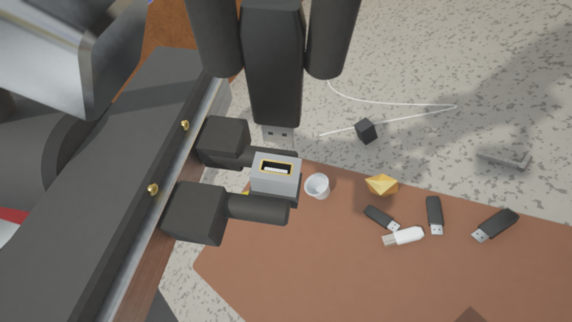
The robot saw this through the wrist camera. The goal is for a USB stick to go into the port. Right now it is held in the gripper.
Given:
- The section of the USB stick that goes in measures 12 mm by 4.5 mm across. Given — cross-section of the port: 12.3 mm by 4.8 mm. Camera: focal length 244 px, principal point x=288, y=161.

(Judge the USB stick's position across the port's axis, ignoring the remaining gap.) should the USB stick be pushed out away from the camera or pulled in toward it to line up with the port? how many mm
pulled in toward the camera, 7.8 mm
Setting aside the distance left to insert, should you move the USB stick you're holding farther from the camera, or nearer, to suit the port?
Nearer
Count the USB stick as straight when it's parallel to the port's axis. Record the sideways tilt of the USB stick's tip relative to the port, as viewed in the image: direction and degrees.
Right, 2.8°
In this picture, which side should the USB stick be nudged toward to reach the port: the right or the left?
It should be nudged toward the left.
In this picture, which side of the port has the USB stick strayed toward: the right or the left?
It has strayed toward the right.
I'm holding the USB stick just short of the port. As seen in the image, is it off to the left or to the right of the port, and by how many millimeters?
To the right, 0.9 mm
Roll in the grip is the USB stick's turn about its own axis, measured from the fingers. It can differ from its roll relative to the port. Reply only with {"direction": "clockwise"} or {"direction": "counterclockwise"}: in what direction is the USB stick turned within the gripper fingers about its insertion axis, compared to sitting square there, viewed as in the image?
{"direction": "clockwise"}
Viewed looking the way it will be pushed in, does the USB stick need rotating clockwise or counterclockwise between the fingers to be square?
counterclockwise
